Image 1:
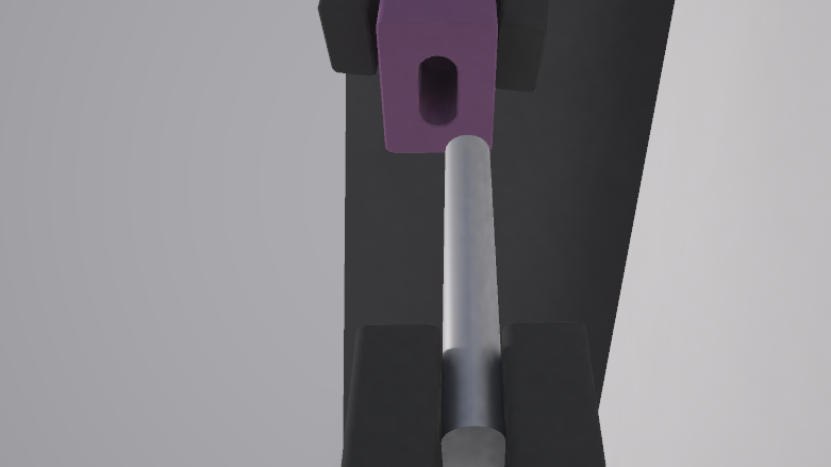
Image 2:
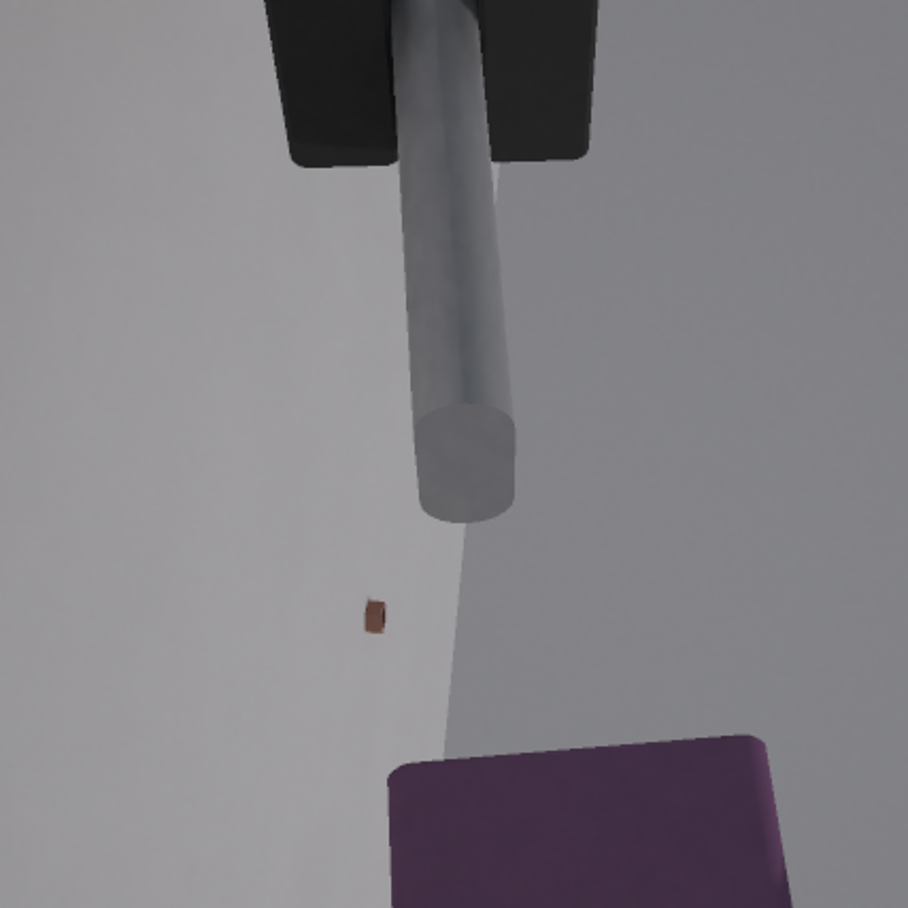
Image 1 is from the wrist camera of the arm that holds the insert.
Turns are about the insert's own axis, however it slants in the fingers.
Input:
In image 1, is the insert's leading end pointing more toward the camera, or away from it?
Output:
Away
